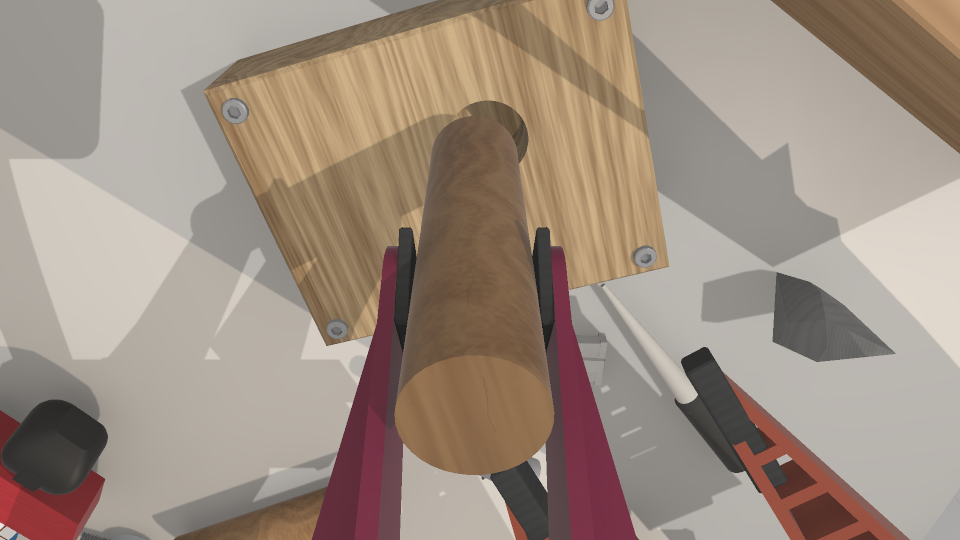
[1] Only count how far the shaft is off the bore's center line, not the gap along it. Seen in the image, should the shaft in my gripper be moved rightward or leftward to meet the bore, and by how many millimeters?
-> Rightward, 3 mm
